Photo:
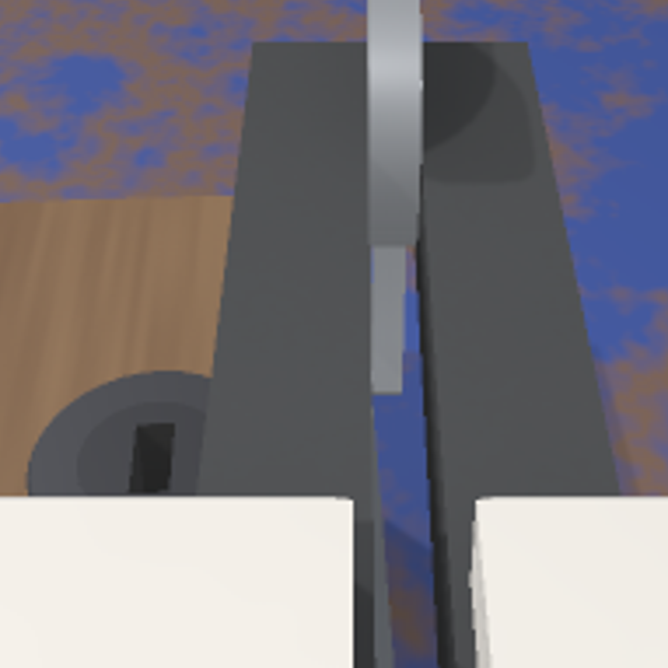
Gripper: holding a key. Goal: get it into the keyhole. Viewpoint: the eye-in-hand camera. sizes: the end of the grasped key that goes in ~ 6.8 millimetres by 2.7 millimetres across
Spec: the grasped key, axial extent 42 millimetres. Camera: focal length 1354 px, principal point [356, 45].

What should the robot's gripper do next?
Twist the key 3° counterclockwise, as seen from its top. Move the key 20.7 mm left and 6.2 mm towards the camera. Then slide it straight in.

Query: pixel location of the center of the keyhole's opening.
[152, 457]

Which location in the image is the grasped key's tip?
[385, 387]

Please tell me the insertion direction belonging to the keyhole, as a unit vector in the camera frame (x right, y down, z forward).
[0.00, 0.85, 0.52]

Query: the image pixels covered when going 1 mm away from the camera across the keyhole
9.1

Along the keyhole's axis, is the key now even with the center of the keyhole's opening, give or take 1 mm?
Yes

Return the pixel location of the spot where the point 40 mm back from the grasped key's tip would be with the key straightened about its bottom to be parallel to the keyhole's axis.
[391, 3]

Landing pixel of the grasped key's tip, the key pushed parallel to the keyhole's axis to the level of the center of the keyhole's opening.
[385, 388]
